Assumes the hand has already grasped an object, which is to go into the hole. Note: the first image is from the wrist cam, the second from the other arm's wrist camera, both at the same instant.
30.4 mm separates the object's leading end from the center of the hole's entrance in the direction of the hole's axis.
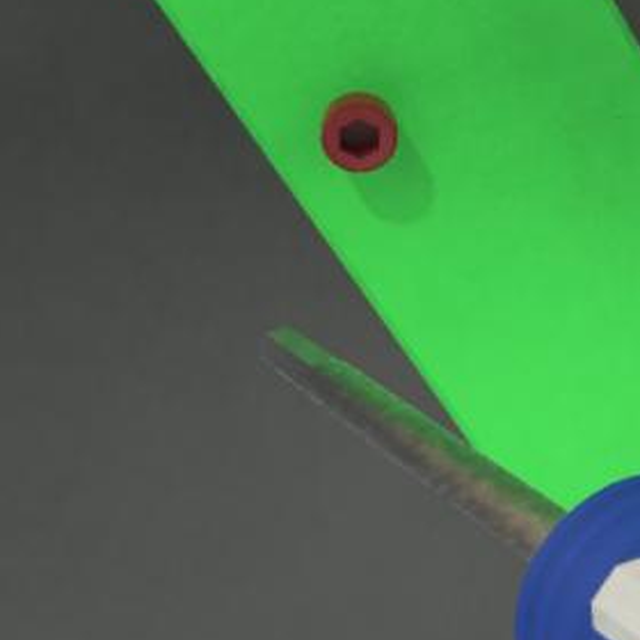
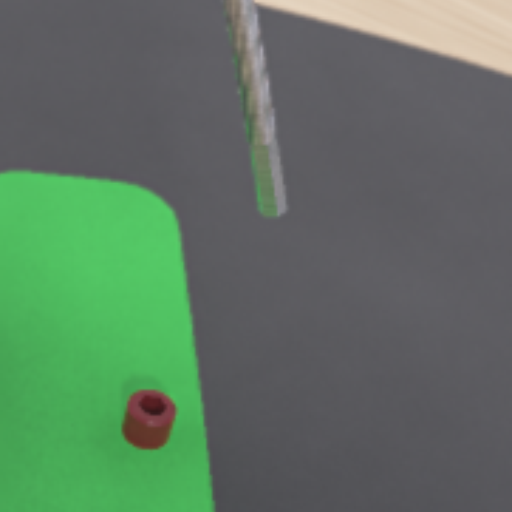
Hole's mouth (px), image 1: (359, 139)
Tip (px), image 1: (280, 346)
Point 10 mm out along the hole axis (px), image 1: (359, 166)
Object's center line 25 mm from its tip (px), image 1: (414, 441)
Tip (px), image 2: (273, 211)
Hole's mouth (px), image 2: (152, 405)
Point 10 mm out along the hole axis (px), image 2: (167, 351)
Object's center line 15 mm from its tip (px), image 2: (256, 100)
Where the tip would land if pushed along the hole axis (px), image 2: (218, 387)
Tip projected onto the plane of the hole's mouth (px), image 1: (294, 231)
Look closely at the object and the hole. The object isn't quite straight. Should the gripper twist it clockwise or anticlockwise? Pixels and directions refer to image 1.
anticlockwise
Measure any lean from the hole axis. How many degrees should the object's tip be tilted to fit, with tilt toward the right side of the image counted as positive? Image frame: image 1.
21.1°
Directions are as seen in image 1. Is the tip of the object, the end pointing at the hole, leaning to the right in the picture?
No
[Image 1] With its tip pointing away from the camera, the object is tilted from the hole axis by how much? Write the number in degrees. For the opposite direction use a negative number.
6.0
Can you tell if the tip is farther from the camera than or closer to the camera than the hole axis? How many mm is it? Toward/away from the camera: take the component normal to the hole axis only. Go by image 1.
9.5 mm farther
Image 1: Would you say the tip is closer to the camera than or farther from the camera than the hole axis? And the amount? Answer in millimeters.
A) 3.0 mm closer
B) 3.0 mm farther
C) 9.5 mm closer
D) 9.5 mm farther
D
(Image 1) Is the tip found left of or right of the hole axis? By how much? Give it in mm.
5.1 mm left
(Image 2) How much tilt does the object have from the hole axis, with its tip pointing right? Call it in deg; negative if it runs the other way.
21.9
